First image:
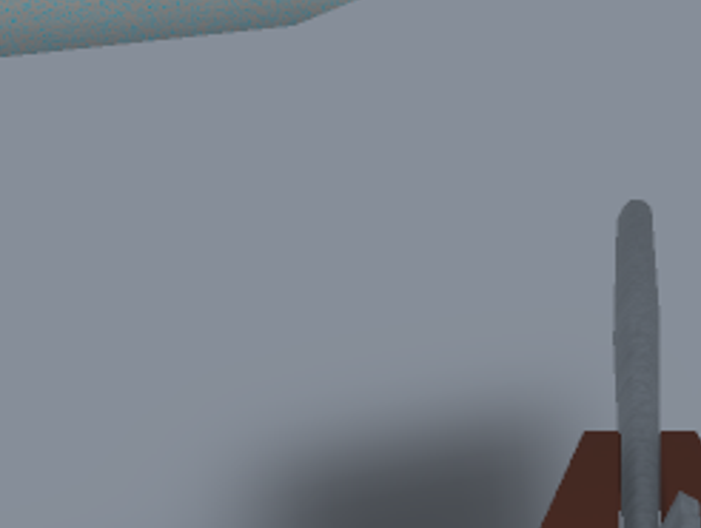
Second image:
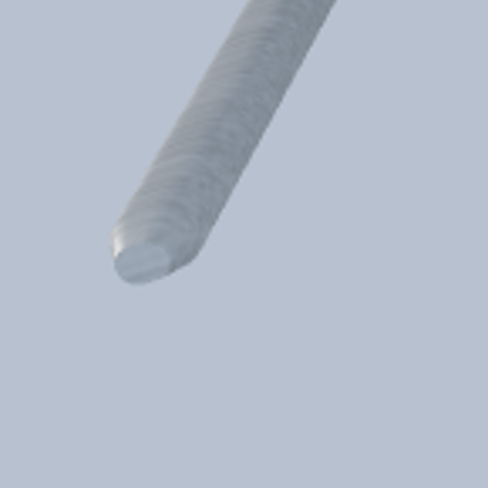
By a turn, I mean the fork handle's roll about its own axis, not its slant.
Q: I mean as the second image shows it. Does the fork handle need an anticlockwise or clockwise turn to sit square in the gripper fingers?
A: Clockwise
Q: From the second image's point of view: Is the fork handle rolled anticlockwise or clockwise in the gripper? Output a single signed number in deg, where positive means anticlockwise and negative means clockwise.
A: 28
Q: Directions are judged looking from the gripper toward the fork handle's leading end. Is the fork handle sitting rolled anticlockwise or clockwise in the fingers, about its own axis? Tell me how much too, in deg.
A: Clockwise, 28°
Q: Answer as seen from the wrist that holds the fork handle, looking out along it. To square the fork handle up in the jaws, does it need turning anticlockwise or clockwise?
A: Anticlockwise
